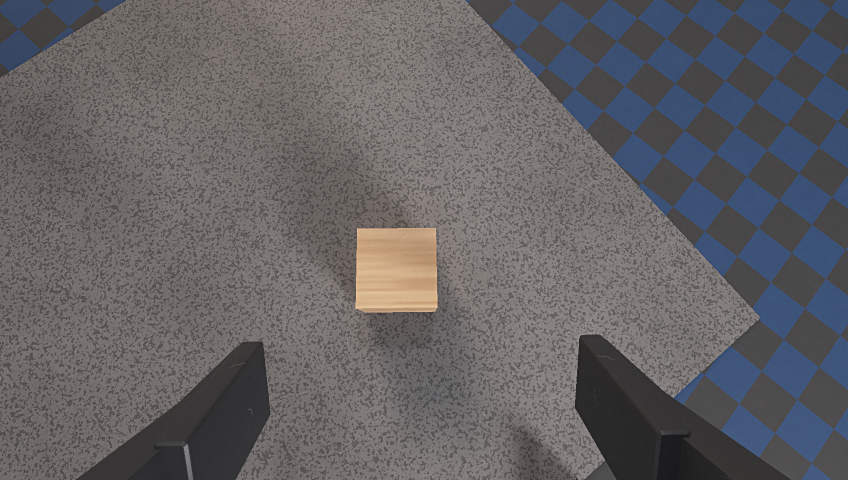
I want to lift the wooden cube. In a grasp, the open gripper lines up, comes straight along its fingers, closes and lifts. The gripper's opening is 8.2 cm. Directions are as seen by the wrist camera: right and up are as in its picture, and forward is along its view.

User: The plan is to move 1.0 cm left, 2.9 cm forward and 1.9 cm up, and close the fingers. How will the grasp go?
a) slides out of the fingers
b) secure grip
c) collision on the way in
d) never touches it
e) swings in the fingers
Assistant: d

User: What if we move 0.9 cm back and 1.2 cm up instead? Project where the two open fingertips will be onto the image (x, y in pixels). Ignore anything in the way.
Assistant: (254, 342) and (588, 335)

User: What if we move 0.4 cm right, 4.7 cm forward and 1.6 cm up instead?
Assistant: (323, 297) and (544, 292)

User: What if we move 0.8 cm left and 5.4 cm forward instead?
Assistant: (295, 335) and (508, 331)

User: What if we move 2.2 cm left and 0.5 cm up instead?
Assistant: (186, 360) and (495, 354)

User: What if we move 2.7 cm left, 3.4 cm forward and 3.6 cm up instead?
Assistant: (223, 242) and (464, 237)

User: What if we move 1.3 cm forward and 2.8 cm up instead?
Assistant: (283, 268) and (561, 262)

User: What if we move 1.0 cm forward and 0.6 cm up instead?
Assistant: (279, 347) and (564, 342)

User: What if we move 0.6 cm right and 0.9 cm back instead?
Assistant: (281, 389) and (613, 382)
